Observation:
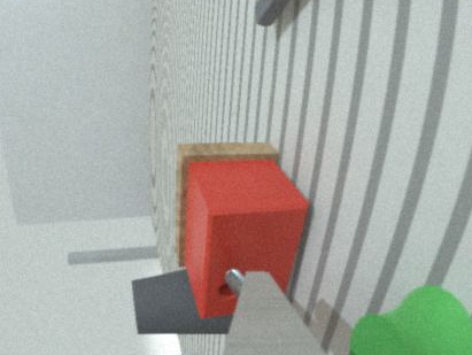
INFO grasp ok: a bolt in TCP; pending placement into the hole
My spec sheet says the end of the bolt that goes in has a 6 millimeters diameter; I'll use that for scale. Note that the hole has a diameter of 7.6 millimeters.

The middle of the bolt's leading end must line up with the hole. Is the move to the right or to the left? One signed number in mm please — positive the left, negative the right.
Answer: 3.1
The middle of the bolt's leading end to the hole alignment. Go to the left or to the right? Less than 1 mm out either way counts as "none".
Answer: left
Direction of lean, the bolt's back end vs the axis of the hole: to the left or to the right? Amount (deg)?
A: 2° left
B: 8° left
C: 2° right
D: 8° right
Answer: D
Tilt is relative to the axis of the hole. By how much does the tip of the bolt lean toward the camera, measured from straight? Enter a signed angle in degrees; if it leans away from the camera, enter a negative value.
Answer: -14°
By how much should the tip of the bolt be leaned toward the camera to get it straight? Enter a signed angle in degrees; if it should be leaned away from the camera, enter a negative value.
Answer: 14°
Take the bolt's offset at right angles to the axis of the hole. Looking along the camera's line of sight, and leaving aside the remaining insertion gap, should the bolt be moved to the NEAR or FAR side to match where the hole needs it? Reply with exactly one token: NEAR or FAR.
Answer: FAR
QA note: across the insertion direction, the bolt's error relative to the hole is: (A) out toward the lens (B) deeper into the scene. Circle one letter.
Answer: A
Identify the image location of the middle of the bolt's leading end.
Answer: (232, 276)
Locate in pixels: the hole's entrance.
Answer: (229, 290)
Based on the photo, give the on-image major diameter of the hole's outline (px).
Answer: 21 px
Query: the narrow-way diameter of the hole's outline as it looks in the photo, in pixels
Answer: 13 px
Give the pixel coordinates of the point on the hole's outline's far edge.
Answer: (231, 297)
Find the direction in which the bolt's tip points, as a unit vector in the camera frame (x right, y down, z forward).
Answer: [-0.32, -0.29, 0.90]
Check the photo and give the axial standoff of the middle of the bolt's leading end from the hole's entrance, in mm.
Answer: 2.2 mm
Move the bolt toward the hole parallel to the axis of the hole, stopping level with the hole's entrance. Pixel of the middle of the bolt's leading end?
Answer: (231, 272)
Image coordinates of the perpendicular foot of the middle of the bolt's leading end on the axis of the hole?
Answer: (230, 295)
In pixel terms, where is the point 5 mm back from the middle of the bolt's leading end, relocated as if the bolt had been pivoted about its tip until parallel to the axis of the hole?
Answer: (237, 286)
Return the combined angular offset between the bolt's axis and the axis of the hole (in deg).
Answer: 16°
